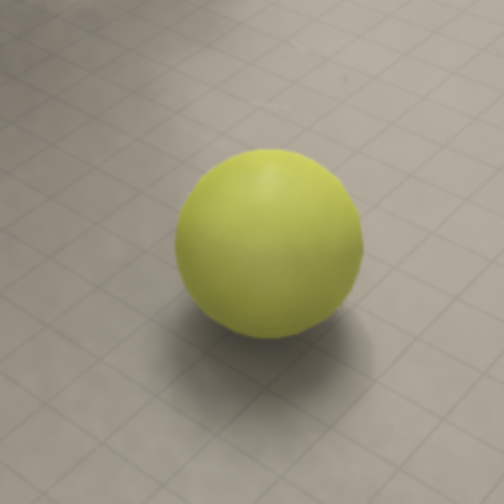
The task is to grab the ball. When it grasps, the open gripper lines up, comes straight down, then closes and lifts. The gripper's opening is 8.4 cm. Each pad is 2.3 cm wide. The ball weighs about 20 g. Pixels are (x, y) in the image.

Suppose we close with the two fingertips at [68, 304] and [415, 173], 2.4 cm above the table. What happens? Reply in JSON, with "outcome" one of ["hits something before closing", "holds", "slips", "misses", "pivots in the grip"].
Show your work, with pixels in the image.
Way in: clear.
The fingers overlap it by 1.5 cm from their tips.
Width at the pads: 3.8 cm
Once gripped, the pads press on it about 10° from head-on.
Weight: about 20 g
Center of mass: [268, 243], 0.0 cm horizontally from the middle of where it's gripped
The pads can hold that.
Answer: {"outcome": "holds"}
